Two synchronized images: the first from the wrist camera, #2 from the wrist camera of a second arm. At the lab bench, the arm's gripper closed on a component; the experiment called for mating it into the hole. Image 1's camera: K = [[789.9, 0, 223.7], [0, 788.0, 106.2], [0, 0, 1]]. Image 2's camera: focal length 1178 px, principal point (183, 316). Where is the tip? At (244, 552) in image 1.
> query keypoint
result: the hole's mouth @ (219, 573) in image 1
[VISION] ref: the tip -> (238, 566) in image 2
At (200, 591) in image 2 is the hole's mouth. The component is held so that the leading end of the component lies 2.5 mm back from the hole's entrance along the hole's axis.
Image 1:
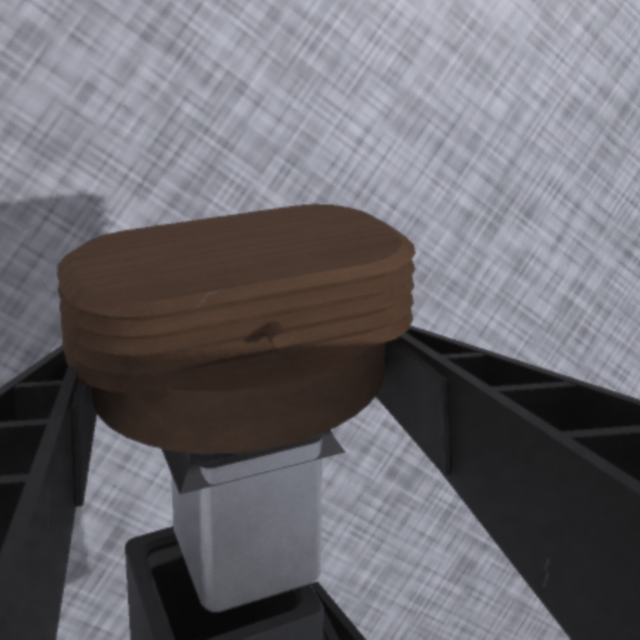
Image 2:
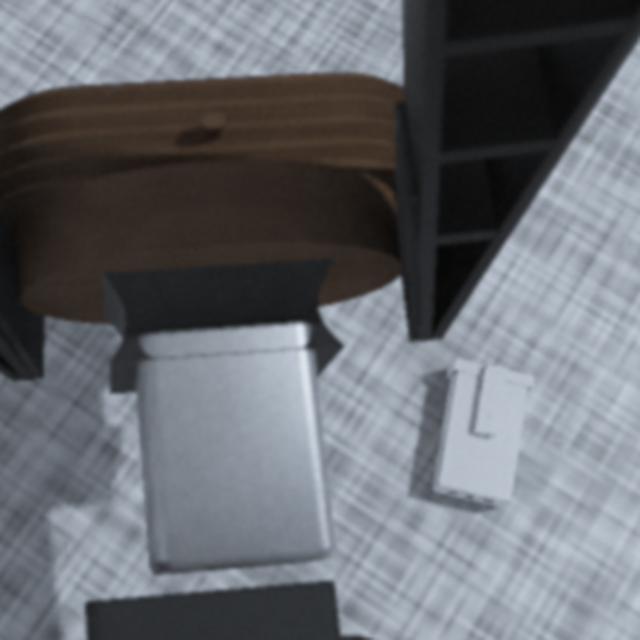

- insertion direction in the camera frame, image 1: [0.02, 0.97, 0.23]
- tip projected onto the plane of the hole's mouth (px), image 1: (244, 564)
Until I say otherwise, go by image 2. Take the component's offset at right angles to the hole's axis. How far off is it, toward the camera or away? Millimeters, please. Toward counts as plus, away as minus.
-0.7 mm
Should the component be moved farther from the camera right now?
No
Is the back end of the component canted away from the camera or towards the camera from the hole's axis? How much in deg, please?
0°
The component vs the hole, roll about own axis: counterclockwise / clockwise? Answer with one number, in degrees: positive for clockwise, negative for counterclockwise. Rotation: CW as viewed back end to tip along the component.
2
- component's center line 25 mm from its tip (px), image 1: (242, 426)
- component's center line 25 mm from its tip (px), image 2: (219, 363)
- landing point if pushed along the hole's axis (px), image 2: (240, 588)
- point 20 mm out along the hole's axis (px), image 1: (216, 473)
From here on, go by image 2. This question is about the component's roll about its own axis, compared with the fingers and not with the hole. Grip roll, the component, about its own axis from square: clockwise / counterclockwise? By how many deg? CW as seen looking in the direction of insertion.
12° counterclockwise
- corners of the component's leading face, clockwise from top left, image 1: (174, 526), (275, 499), (321, 580), (207, 615)
